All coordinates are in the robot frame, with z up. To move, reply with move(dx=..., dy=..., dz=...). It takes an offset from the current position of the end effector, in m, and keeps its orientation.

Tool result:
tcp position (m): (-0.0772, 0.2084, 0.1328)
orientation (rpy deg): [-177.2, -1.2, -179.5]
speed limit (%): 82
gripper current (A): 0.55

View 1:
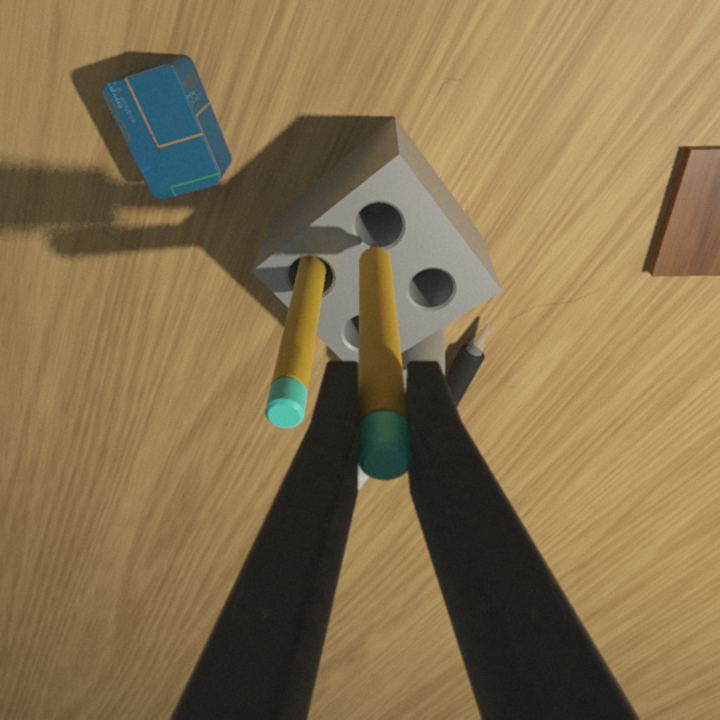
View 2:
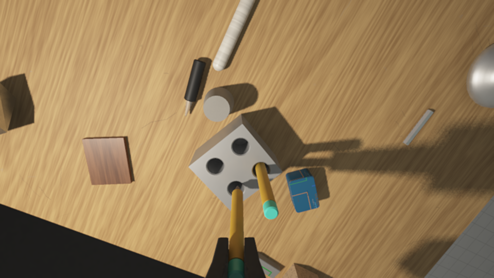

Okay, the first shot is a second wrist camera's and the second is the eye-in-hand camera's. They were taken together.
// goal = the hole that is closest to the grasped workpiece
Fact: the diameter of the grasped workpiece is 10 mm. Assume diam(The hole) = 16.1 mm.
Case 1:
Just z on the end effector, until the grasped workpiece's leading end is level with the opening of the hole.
move(dx=0.0000, dy=0.0000, dz=-0.0033)
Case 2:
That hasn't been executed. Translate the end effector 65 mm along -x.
move(dx=-0.0650, dy=0.0000, dz=0.0000)
